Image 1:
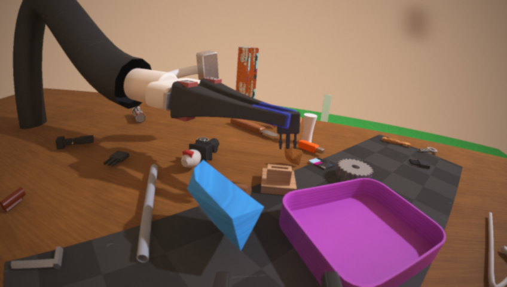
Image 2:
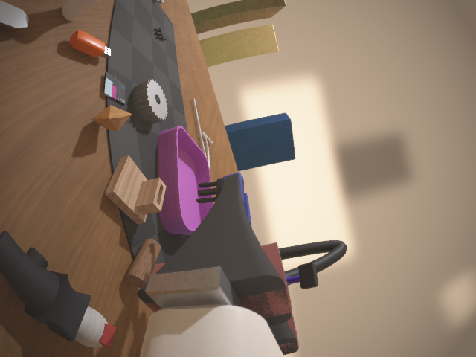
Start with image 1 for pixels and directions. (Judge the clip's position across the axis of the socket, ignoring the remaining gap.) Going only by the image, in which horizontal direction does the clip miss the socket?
Rightward

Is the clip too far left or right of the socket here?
right

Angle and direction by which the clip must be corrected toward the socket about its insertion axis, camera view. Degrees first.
5.8° clockwise

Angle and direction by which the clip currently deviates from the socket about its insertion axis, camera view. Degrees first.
5.8° counterclockwise

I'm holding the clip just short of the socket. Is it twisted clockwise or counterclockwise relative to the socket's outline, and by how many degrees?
Counterclockwise, 5.8 degrees.

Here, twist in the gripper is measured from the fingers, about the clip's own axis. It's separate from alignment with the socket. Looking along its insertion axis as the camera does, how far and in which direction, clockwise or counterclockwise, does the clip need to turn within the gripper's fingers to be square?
It needs to turn 26.9° clockwise in the fingers.

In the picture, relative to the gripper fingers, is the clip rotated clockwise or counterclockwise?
It's rotated counterclockwise.

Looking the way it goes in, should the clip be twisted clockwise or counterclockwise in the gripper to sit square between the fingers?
It should be twisted clockwise in the gripper.

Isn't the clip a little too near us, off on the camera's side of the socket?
Yes

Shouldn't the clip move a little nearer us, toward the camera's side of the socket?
No

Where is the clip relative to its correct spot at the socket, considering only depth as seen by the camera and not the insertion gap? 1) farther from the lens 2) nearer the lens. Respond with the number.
2

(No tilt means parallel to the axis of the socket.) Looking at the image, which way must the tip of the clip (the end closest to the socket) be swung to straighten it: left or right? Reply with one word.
left

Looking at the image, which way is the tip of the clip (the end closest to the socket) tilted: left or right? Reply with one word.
right
